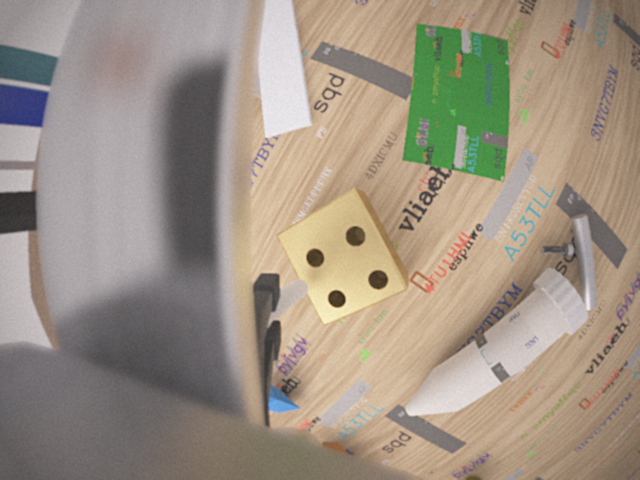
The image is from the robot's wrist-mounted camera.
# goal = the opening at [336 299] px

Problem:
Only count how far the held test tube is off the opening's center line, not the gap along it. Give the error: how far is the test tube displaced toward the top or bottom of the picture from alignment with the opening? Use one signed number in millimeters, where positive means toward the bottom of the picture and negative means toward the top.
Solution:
-6.1 mm

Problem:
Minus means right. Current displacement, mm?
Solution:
14.7 mm

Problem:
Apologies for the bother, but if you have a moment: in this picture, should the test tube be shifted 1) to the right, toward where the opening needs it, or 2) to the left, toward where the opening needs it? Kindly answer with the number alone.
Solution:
1

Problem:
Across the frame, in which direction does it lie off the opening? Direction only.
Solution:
left
